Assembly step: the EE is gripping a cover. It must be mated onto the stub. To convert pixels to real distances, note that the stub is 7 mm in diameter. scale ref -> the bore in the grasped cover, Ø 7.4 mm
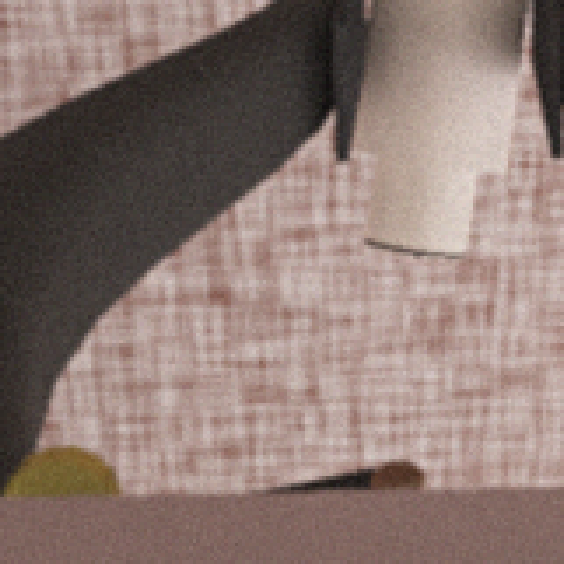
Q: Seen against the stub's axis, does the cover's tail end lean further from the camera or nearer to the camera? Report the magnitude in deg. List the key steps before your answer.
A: If it were straight, the cover would be seen about 66° from end-on
It's seen about 84° from end-on
Its tail end leans 84 - 66 = 18° further from the camera, so its leading end points nearer to the camera
Answer: further, 18°
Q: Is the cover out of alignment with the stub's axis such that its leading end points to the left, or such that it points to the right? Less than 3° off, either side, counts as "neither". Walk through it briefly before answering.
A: Leading end at (414, 251)
20 mm back along its center line: (437, 90)
If it were straight, that would be at (411, 97)
The difference has a component of 26.8 px to the right
At about 8.01 px/mm, that's 26.8 / 8.01 = 3.3 mm
Its tail end leans asin(3.3 / 20) = 9° that way, so its leading end points to the left
Answer: left
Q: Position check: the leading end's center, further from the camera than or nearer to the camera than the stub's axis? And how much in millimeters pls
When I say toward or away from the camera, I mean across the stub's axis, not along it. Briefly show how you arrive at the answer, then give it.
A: Leading end at (414, 251), stub at (398, 471)
Gap along the axis ≈ 29.3 mm
Pushed straight on, it lands at (417, 468)
Its miss has a component of 2.5 px further from the camera
Scale that way ≈ 4.56 px/mm
Offset = 2.5 / 4.56 = 0.5 mm
Answer: further, 0.5 mm
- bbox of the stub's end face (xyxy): [377, 459, 419, 484]
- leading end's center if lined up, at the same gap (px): (394, 254)
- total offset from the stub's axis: 2.5 mm
